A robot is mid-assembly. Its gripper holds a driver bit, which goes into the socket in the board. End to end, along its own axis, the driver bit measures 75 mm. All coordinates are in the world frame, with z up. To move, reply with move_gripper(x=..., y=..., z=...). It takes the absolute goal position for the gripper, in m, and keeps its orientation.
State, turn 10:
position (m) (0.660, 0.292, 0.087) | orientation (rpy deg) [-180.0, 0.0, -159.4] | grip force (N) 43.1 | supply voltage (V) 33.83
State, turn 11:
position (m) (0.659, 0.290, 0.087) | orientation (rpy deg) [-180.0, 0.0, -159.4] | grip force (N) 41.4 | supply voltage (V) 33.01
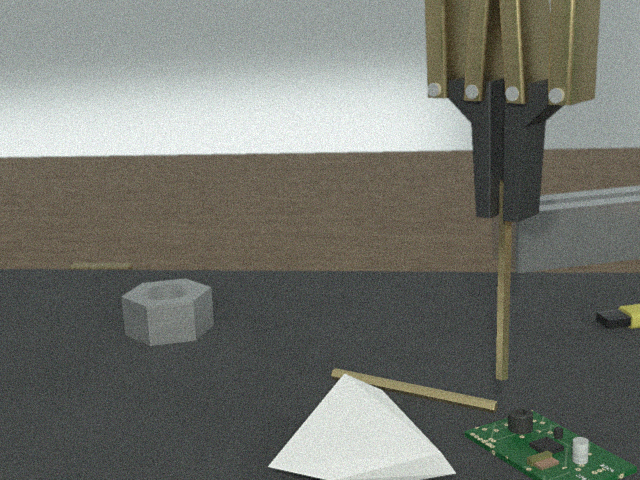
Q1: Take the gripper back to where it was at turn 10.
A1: move_gripper(x=0.660, y=0.292, z=0.087)

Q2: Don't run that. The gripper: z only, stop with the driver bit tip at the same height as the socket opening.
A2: move_gripper(x=0.659, y=0.290, z=0.071)

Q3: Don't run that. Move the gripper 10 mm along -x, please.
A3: move_gripper(x=0.649, y=0.290, z=0.087)
